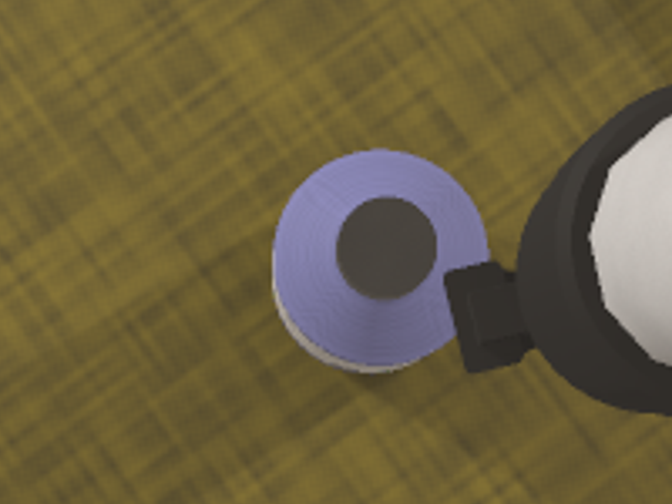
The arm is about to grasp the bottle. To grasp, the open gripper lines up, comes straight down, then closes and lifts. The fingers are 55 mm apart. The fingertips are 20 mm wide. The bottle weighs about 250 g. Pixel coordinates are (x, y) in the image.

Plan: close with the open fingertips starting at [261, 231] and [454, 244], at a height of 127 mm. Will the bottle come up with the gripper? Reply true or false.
true
